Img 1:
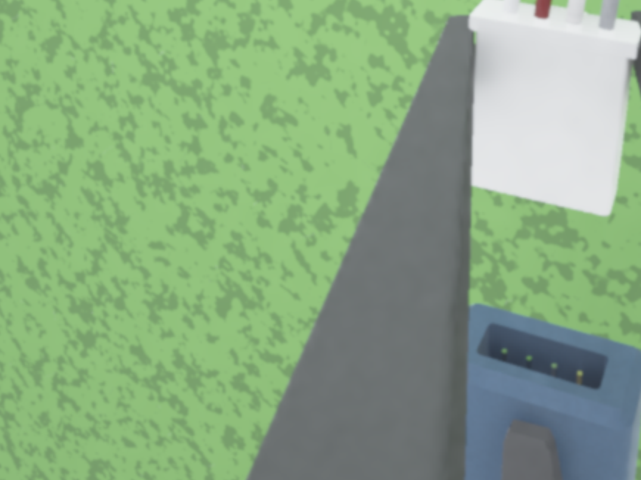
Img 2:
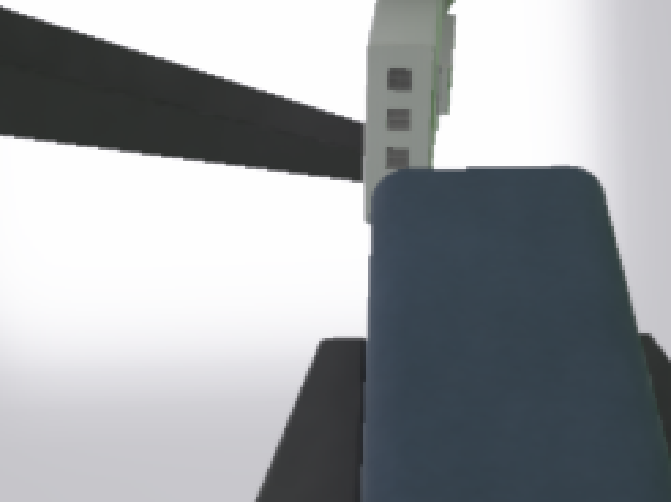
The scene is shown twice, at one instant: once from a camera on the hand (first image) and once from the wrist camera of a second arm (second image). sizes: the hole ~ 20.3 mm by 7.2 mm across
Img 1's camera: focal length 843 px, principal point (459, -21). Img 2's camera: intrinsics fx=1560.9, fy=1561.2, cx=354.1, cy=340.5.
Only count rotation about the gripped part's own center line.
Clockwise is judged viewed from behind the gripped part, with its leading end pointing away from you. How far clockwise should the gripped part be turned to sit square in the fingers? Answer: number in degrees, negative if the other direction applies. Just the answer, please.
-16
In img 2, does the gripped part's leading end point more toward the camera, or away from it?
toward
